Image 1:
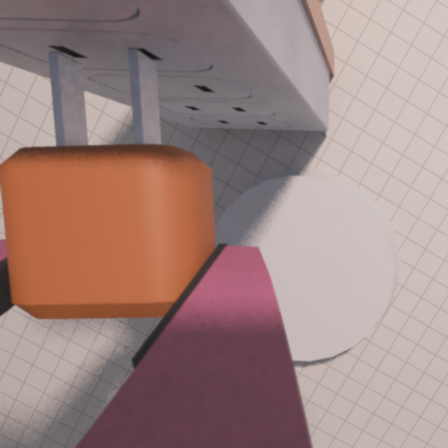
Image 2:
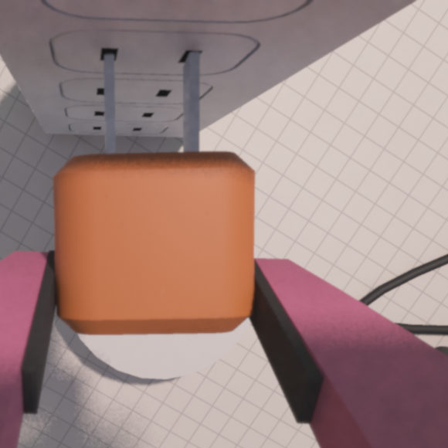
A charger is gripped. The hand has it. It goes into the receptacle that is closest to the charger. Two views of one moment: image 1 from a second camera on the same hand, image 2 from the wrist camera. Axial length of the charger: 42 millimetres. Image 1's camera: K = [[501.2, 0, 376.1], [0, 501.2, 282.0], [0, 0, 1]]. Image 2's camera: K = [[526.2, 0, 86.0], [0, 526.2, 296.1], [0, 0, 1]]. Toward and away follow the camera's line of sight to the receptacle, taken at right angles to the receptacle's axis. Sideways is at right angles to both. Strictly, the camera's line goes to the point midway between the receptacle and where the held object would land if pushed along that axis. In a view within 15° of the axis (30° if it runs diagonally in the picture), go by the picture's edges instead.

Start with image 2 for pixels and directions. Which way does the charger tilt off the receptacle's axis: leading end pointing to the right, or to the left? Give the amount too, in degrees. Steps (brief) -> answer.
Leading end at (149, 58)
30 mm back along its center line: (151, 253)
If it were straight, that would be at (141, 252)
The difference has a component of 10.0 px to the right
At about 6.18 px/mm, that's 10.0 / 6.18 = 1.6 mm
Its rear end leans asin(1.6 / 30) = 3° that way, so its leading end points to the left
Answer: Left, 3°
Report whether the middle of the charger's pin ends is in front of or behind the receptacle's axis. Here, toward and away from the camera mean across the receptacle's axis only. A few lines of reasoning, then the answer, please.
Image 2: leading end at (149, 58), receptacle at (149, 55)
Image 1: leading end at (103, 55), receptacle at (107, 53)
Let g be the gap along the axis, d the offset away from image 2's camera, and s the offset to the right in image 2
s ≈ 0.1 mm
In image 2 it looks 0.4 mm out along the axis: 0.97 g + 0.25 d = 0.4
In image 1 it looks -0.6 mm across the axis (right is positive): 0.55 d + 0.84 s = -0.6
Solving: g = 0.7 mm, d = -1.2 mm
Answer: In front
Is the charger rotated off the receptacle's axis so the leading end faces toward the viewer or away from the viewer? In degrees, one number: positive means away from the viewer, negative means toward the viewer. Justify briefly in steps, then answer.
Leading end at (149, 58)
30 mm back along its center line: (151, 253)
If it were straight, that would be at (141, 252)
The difference has a component of 1.2 px toward the viewer
At about 0.58 px/mm, that's 1.2 / 0.58 = 2.1 mm
Its rear end leans asin(2.1 / 30) = 4° that way, so its leading end points away from the viewer
Answer: 4
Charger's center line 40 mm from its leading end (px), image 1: (122, 299)
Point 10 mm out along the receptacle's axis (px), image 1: (111, 116)
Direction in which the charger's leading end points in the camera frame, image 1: [-0.02, -0.99, -0.11]
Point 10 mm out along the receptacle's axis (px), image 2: (146, 122)
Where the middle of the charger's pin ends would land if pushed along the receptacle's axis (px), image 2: (150, 53)
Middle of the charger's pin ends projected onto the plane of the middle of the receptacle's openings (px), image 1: (103, 51)
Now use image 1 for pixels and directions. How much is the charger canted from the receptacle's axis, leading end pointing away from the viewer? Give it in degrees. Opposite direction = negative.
5
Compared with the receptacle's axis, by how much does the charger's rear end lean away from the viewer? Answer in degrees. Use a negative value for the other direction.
-5
